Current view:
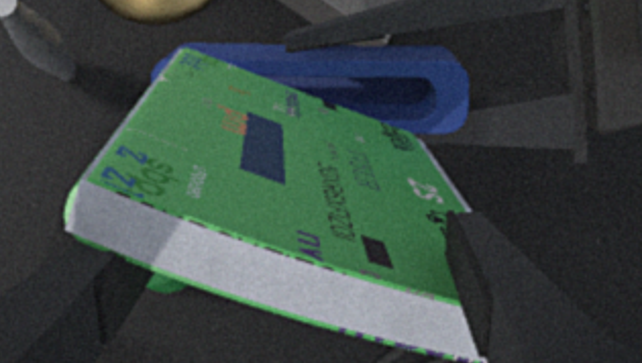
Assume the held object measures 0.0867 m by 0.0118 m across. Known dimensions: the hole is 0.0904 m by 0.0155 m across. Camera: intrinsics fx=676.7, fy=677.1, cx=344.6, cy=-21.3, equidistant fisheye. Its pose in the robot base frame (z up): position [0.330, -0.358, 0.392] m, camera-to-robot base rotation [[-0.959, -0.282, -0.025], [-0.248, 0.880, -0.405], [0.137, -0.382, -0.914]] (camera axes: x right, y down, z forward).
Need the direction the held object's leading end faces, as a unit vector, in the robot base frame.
[0.09, -0.44, -0.89]
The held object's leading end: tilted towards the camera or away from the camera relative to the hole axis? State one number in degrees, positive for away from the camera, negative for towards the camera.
2
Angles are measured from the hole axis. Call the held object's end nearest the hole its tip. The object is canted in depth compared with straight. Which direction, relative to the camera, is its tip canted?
Away from the camera
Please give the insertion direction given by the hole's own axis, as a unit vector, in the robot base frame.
[0.00, -0.48, -0.88]
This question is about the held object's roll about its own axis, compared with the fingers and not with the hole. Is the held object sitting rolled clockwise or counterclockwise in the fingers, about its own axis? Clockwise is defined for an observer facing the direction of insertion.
clockwise
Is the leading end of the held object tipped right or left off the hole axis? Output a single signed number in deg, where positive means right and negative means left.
-6
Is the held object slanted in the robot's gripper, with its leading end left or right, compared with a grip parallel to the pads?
left
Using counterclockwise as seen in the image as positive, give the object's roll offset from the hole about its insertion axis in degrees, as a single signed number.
-22
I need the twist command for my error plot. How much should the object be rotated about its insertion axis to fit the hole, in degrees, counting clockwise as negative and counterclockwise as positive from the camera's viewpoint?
22°
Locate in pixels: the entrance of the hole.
(307, 99)
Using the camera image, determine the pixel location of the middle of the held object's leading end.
(296, 108)
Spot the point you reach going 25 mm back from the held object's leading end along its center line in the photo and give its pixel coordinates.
(298, 130)
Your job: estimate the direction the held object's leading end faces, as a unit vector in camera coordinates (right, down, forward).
[-0.10, -0.07, 0.99]
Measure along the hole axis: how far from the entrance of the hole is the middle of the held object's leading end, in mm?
Unclear from this far: about 5 to 30 mm. A closer look would help.
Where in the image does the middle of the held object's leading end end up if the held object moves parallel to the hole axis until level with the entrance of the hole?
(298, 97)
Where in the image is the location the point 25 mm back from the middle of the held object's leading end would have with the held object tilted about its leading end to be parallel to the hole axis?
(290, 132)
